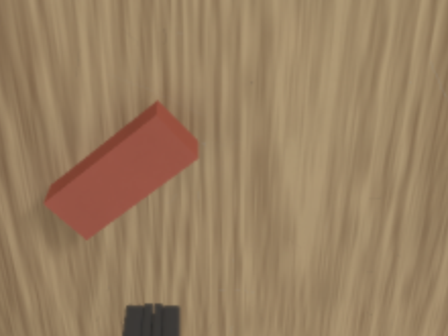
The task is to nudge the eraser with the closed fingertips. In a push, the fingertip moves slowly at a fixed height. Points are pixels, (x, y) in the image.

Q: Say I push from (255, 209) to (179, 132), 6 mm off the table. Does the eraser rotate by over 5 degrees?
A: Yes
